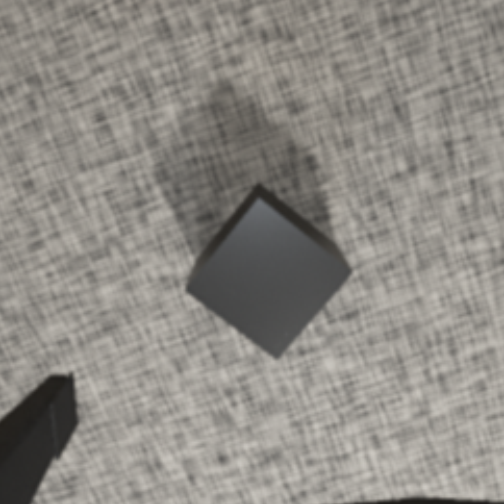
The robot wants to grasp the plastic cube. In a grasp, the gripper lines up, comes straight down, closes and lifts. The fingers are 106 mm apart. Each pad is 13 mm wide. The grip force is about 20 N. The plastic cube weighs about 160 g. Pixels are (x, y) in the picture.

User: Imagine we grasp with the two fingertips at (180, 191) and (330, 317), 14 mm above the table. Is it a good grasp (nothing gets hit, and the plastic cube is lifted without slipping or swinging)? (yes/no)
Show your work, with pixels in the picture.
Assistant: Way in: clear.
The fingers overlap it by 42 mm from their tips.
Width at the pads: 55 mm
Once gripped, the pads press on it head-on.
Weight: about 160 g
Center of mass: (267, 265), 3 mm horizontally from the middle of where it's gripped
The pads can hold that.
Answer: yes
